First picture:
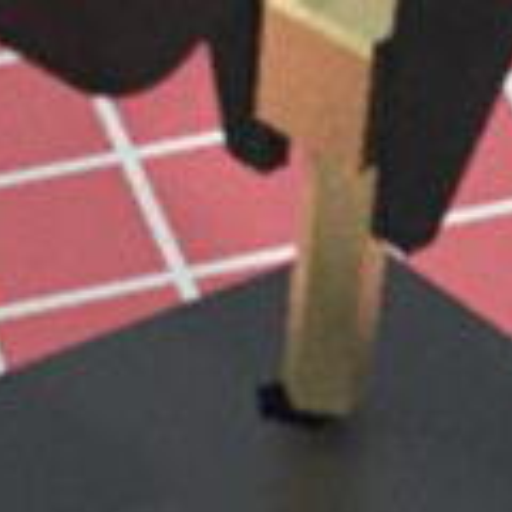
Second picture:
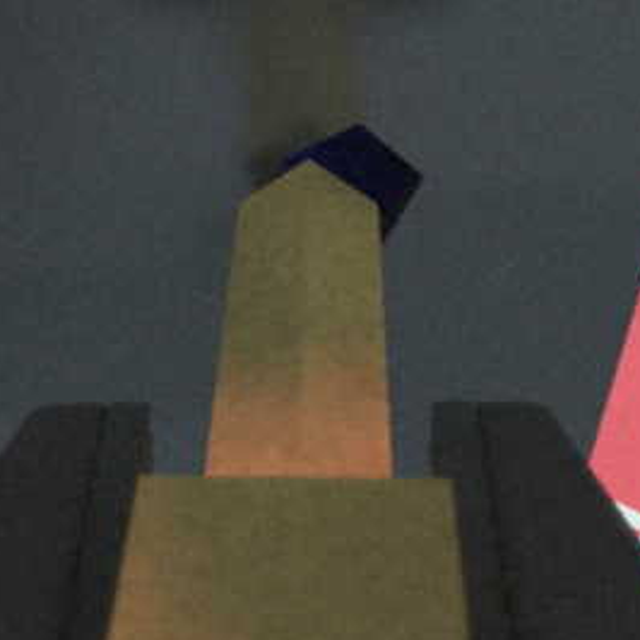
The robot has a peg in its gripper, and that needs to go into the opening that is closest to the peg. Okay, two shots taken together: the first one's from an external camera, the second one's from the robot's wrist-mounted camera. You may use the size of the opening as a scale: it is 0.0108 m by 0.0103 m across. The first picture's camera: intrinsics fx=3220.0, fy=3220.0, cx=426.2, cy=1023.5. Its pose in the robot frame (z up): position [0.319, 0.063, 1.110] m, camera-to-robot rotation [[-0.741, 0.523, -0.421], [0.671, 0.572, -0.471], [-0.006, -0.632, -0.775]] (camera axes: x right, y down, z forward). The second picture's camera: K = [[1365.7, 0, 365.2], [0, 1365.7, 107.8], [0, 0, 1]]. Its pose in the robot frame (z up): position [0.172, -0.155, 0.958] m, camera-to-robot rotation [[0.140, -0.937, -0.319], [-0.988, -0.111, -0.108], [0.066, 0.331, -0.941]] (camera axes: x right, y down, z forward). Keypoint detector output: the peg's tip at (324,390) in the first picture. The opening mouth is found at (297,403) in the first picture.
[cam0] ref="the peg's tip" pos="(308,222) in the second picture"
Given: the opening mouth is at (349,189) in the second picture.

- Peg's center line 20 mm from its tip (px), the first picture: (340,242)
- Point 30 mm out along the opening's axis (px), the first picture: (319,174)
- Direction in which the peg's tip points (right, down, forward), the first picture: [-0.11, 0.68, 0.73]
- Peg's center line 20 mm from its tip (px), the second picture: (302,396)
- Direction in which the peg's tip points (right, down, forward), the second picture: [-0.02, -0.45, 0.89]
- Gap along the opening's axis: 3.0 mm
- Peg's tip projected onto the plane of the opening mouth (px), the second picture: (308,200)
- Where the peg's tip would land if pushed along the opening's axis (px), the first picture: (322,411)
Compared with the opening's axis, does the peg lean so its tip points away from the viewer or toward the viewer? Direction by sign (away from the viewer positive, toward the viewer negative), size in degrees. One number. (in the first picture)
+2
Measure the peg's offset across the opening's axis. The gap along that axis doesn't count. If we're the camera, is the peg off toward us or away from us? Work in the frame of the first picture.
toward us
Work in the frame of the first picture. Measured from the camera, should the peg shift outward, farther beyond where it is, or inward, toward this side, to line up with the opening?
Outward
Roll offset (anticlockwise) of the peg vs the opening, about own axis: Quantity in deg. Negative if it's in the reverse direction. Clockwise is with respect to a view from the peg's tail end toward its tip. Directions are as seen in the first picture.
+7
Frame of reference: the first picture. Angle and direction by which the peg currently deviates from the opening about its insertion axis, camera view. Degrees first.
7° counterclockwise
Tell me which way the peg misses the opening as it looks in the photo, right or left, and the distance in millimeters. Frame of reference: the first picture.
Right, 3.0 millimeters
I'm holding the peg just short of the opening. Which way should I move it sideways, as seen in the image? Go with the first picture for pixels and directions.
Left.
